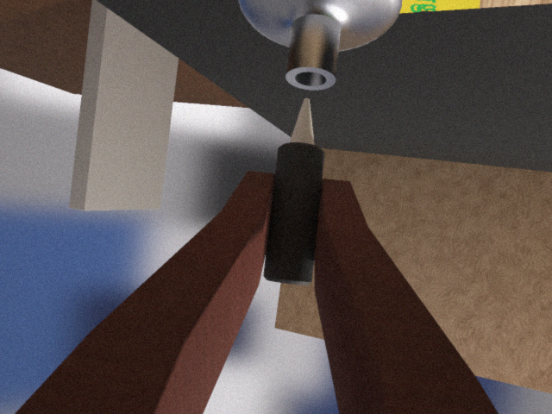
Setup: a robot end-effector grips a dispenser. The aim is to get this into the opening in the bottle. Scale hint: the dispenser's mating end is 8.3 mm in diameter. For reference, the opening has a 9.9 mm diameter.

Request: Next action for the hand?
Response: It's lined up and straight, so push it straight in.
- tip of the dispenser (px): (306, 99)
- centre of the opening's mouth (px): (310, 79)
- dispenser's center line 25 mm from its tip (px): (298, 177)
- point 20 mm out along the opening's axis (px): (304, 140)
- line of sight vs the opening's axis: 64°
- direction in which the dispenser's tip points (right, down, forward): [0.11, -0.99, 0.12]
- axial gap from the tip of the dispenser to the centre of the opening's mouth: 6.8 mm
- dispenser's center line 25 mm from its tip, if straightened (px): (298, 177)
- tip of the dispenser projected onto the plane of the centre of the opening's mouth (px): (308, 78)
